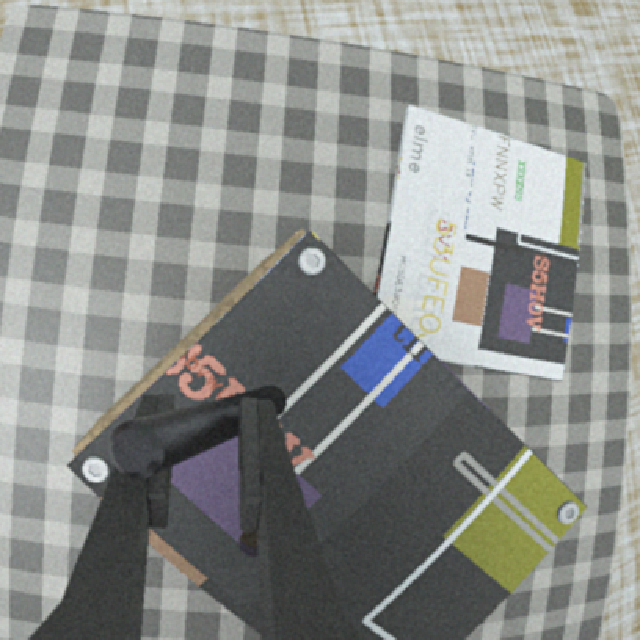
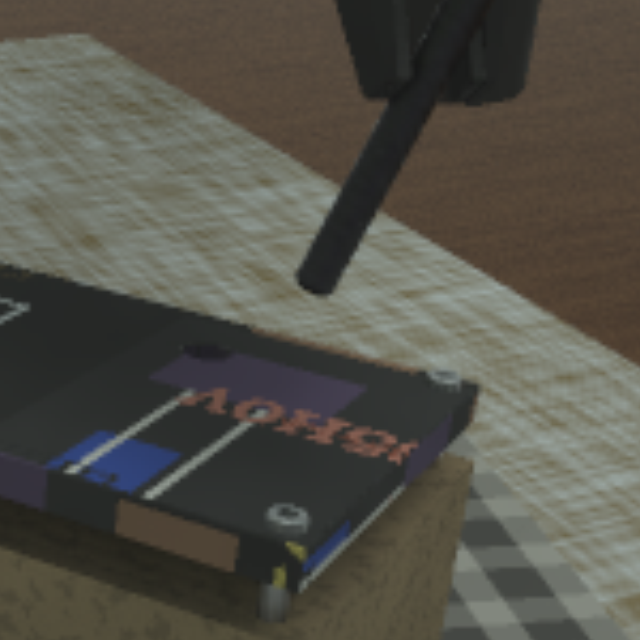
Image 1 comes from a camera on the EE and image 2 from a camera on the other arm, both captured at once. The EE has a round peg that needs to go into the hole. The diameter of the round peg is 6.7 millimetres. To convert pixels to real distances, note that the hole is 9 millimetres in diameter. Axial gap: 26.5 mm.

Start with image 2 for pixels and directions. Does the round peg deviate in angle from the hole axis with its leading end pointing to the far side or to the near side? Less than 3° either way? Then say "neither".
Near side
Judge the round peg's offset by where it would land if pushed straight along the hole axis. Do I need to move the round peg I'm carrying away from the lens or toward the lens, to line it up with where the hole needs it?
I need to move it away from the lens.
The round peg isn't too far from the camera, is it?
No, it isn't.
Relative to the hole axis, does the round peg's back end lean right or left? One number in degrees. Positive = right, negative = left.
19
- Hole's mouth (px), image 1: [257, 542]
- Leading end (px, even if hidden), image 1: [271, 401]
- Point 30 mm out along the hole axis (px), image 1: [267, 595]
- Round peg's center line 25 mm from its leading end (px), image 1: [234, 415]
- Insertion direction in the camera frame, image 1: [-0.08, 0.20, 0.98]
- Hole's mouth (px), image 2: [207, 351]
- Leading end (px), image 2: [310, 289]
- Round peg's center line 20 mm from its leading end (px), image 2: [373, 174]
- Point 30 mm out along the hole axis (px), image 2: [228, 194]
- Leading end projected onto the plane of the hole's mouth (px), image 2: [286, 441]
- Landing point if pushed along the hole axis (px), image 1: [261, 383]
